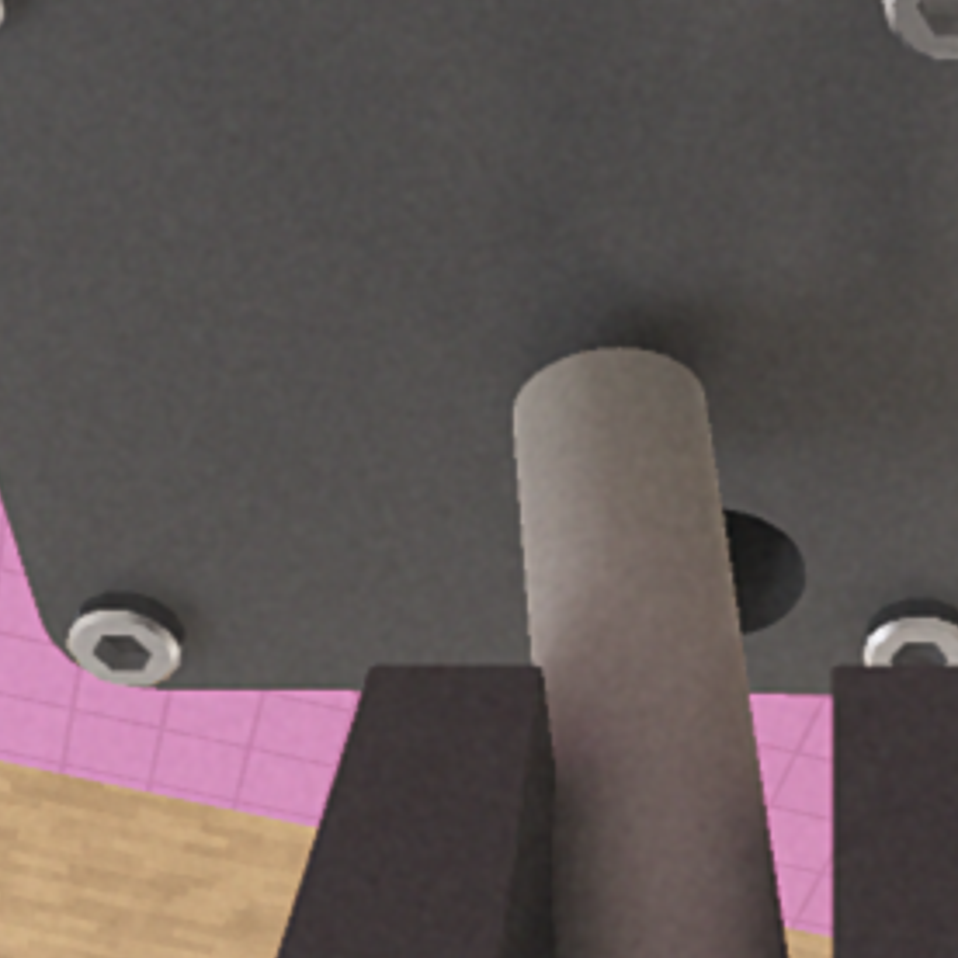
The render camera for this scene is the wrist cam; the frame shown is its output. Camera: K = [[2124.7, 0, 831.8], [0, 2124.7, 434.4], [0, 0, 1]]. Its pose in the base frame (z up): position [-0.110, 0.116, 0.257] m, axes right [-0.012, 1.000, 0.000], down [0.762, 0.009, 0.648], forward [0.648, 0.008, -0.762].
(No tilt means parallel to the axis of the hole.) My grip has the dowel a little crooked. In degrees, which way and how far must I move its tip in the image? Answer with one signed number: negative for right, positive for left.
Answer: -10°
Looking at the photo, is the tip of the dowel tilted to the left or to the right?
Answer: To the left.
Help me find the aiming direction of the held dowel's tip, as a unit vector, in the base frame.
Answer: [-0.20, -0.15, -0.97]
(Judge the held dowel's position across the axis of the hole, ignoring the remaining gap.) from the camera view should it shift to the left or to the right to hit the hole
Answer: to the right
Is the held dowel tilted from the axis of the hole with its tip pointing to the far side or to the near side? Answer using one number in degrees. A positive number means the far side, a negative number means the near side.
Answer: -11
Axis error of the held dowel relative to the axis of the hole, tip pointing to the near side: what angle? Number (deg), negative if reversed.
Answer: 11
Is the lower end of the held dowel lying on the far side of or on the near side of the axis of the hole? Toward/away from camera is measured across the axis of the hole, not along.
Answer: Near side
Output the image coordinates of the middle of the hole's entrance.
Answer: (716, 574)
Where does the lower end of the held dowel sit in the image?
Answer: (609, 411)
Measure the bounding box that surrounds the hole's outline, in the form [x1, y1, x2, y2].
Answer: [627, 509, 805, 636]
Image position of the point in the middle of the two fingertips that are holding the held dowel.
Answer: (695, 796)
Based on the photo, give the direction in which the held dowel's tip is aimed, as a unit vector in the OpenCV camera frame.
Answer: [-0.15, -0.78, 0.61]
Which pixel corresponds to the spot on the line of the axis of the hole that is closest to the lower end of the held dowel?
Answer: (715, 604)
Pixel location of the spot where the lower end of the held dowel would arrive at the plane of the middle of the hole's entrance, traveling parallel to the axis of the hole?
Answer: (613, 382)
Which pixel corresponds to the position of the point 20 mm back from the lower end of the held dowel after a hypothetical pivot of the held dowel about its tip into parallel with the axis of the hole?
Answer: (577, 674)
